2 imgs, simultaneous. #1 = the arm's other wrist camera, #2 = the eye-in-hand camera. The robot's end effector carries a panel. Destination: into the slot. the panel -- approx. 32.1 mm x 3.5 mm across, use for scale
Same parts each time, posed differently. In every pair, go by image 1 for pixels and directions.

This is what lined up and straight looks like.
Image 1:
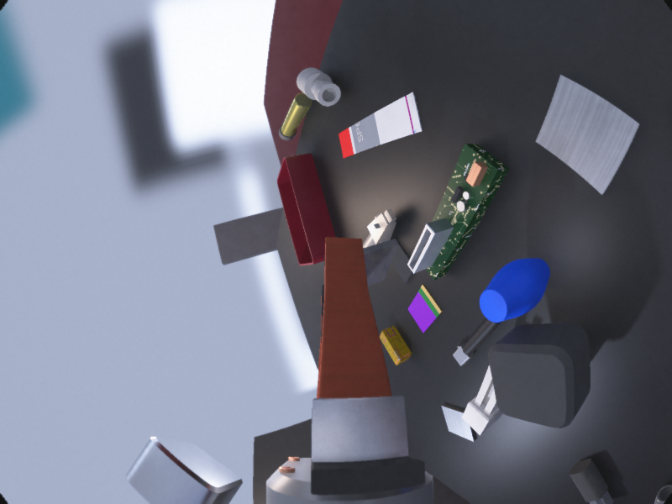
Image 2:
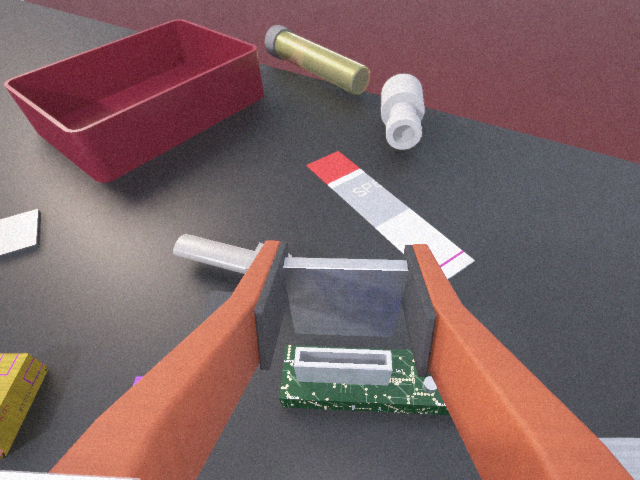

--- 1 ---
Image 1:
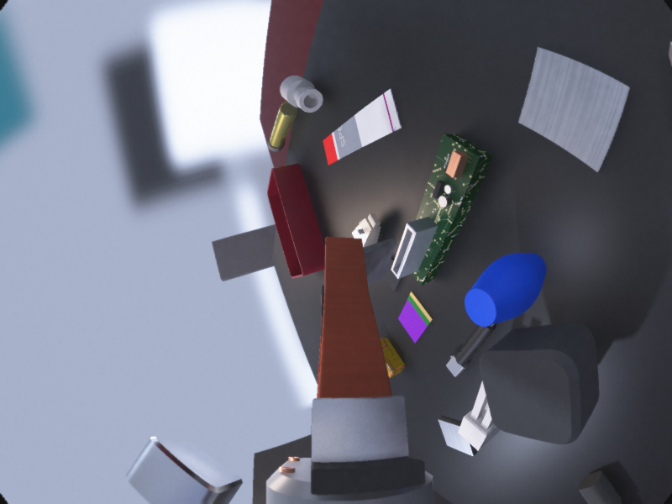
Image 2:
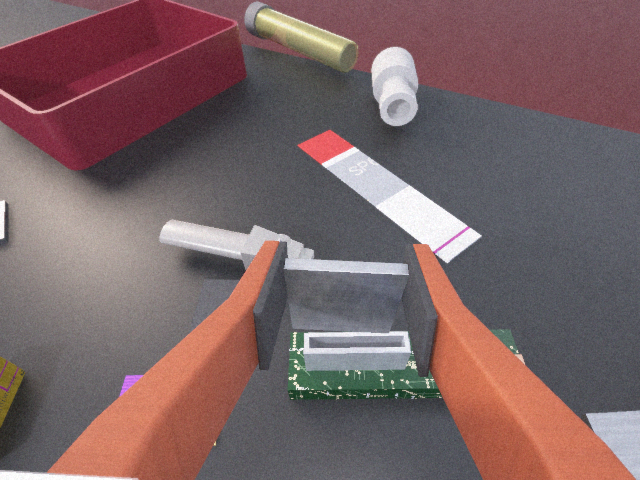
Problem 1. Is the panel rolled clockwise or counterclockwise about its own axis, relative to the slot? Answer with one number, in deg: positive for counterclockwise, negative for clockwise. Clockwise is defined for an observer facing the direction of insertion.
-3
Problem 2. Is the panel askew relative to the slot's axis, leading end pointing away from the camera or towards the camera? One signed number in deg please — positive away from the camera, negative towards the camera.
3
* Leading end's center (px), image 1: [387, 259]
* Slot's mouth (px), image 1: [401, 253]
